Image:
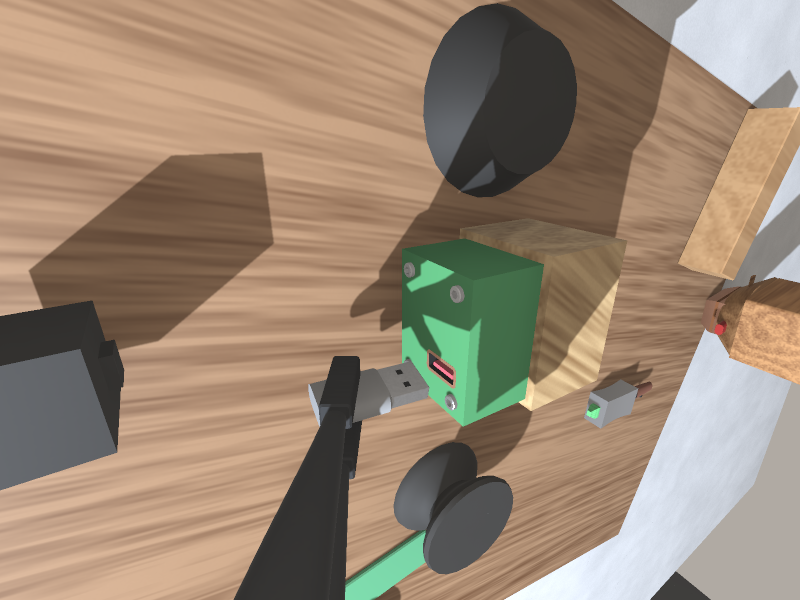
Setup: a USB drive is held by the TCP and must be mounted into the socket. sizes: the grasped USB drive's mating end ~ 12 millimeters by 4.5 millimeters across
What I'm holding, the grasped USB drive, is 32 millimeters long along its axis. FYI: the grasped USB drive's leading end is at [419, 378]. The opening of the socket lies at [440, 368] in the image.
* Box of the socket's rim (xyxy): [428, 352, 454, 385]
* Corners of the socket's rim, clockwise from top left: [429, 352], [454, 370], [453, 385], [428, 366]
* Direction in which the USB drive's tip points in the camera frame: [0.91, -0.16, 0.39]
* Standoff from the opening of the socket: 0.8 cm
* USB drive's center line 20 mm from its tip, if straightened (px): [358, 400]
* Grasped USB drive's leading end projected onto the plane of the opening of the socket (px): [441, 371]

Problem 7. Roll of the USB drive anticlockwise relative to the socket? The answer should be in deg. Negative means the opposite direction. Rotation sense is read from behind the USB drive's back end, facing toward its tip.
-11

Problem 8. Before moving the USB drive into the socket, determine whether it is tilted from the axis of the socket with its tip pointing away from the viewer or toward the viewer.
Toward

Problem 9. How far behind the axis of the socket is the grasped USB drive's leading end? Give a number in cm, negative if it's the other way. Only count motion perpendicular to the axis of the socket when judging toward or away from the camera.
0.0

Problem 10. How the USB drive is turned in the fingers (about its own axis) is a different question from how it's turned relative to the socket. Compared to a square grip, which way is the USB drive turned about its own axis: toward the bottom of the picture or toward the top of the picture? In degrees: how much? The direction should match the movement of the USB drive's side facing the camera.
11 deg down

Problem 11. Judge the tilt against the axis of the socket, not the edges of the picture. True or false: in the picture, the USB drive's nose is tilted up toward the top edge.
False

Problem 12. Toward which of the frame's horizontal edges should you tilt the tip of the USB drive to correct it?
Toward the top edge
